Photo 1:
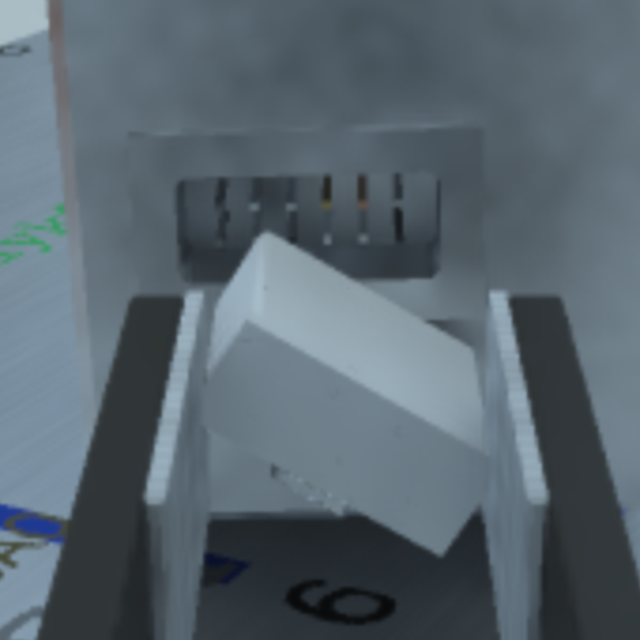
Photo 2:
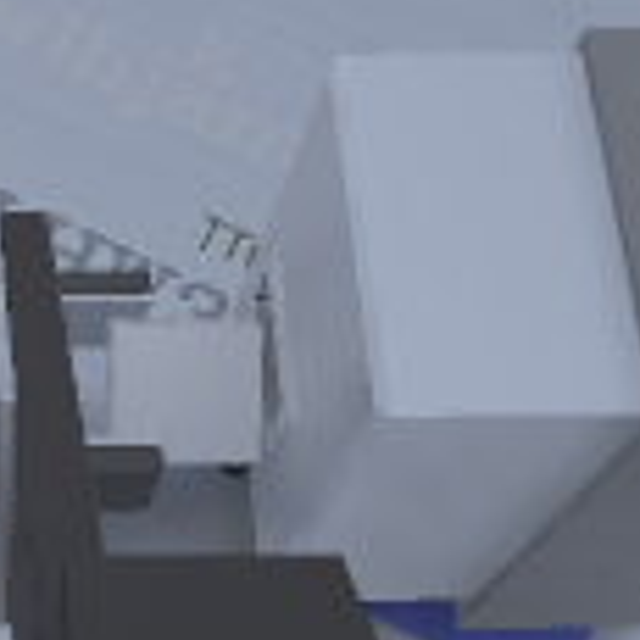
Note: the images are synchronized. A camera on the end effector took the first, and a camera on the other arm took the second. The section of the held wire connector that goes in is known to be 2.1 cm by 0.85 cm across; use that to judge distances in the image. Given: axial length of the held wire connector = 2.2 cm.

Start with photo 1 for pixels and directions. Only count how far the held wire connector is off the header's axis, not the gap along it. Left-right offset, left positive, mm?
-3.3 mm

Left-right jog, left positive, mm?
3.3 mm

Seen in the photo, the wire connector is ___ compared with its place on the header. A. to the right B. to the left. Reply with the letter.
A

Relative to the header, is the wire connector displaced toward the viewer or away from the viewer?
Away from the viewer

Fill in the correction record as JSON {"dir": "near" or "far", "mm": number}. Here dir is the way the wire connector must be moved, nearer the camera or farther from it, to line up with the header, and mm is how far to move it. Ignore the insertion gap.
{"dir": "near", "mm": 8.8}

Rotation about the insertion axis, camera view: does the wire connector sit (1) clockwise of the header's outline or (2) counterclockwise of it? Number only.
1

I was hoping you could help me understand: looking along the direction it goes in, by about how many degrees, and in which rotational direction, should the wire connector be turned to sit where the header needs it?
33° counterclockwise

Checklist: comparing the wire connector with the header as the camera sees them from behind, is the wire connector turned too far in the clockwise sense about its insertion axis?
Yes

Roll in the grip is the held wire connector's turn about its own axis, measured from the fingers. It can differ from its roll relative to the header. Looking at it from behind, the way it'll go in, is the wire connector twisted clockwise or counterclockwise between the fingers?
clockwise
